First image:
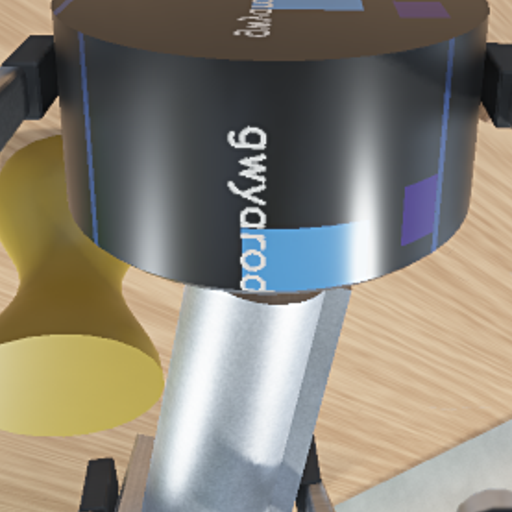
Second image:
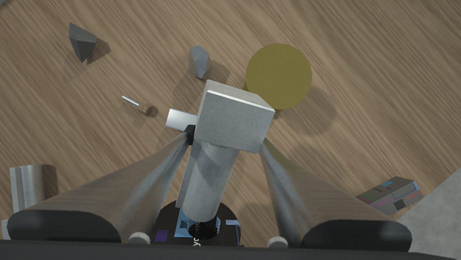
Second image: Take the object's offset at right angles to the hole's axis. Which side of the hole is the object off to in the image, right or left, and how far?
Left, 5.4 mm

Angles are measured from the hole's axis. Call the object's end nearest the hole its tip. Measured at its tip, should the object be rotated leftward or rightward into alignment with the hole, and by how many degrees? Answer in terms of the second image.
Rightward, 10.9°

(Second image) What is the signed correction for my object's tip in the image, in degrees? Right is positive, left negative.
10.9°
